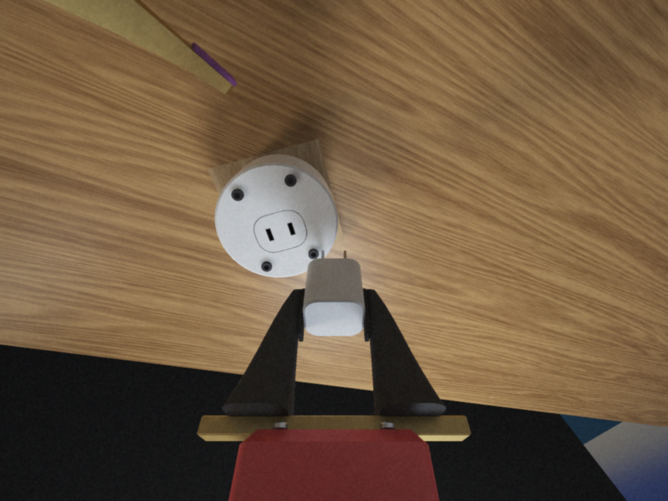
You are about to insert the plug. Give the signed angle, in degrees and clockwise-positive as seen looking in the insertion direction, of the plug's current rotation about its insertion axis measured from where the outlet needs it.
+13°
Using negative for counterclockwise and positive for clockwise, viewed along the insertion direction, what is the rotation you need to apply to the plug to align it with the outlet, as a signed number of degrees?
-13°
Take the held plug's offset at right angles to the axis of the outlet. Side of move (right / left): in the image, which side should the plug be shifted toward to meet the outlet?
Left
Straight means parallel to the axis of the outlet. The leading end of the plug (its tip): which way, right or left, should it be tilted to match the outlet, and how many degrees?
Left, 6°
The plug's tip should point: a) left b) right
a
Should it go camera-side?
Yes.
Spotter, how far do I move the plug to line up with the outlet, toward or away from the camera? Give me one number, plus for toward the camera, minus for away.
+14.3 mm
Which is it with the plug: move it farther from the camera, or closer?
Move it closer to the camera, 14.3 mm.
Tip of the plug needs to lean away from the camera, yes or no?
Yes
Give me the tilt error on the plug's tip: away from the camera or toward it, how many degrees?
Toward the camera, 12°
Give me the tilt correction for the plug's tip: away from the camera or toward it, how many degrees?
Away from the camera, 12°
